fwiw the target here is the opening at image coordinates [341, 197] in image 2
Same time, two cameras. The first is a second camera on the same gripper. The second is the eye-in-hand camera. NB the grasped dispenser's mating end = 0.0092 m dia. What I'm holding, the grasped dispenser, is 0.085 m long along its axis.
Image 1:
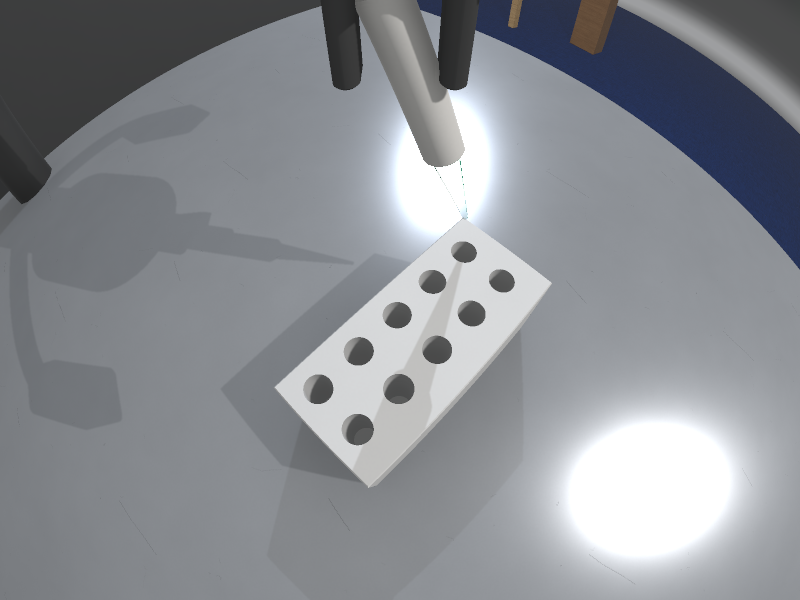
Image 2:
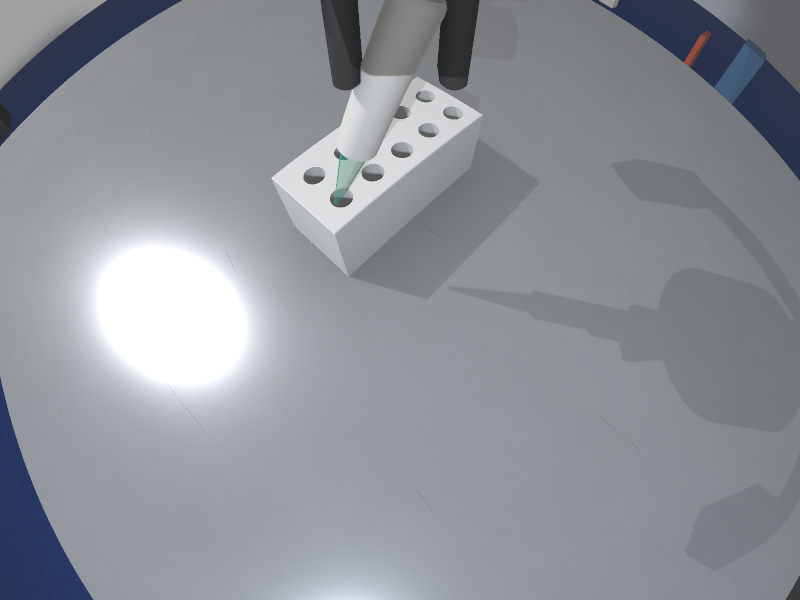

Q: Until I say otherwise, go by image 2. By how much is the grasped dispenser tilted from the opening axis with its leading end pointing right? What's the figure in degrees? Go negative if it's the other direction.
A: -18.6
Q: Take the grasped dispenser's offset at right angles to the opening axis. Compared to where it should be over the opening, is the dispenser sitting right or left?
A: left
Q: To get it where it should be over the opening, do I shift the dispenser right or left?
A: right
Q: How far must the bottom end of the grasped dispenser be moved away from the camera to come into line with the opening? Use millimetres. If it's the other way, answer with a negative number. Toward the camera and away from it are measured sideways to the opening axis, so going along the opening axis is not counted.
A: 8.3
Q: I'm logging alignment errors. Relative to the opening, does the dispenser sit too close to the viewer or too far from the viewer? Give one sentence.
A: It sits too close to the viewer.
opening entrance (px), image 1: x=463, y=251
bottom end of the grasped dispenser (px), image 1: x=465, y=217
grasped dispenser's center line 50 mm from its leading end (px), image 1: x=426, y=105
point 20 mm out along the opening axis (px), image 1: x=472, y=216
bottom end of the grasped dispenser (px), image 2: x=336, y=202
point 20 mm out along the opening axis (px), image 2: x=334, y=166
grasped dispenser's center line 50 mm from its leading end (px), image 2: x=373, y=103
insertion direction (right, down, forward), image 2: [0.00, 0.33, 0.95]
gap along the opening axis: 9.1 mm
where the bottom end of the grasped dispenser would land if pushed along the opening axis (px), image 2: x=339, y=215
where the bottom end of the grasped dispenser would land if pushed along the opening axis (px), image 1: x=461, y=233
